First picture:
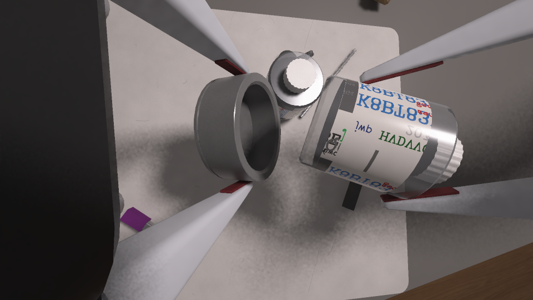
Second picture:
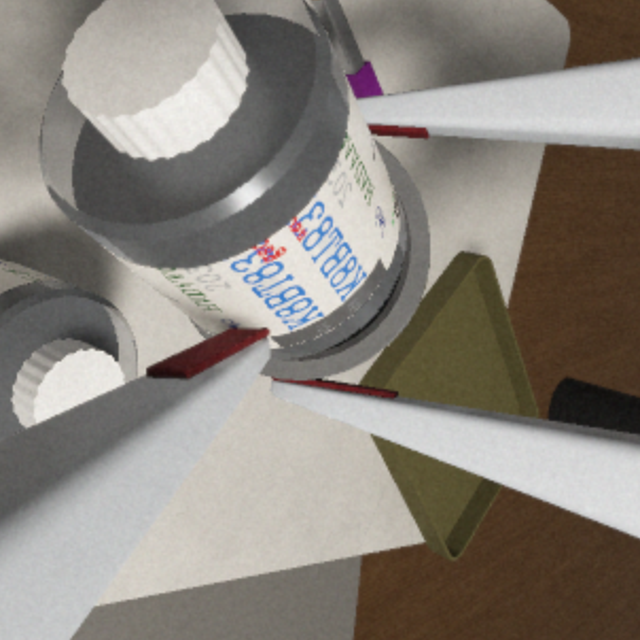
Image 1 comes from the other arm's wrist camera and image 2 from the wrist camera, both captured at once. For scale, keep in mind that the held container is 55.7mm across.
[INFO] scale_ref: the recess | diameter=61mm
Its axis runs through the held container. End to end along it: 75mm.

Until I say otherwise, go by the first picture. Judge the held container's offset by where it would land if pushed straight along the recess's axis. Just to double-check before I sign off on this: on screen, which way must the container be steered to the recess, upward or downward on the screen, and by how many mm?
Downward, 4 mm
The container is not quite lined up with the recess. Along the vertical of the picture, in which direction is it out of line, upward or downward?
Upward
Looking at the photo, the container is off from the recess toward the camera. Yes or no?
Yes
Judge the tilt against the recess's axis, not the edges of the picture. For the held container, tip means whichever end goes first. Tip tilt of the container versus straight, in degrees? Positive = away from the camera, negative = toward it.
-12.3°
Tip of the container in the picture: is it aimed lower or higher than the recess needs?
higher
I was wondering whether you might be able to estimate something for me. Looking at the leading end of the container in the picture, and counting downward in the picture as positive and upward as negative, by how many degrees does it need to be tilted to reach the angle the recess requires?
+20.3°
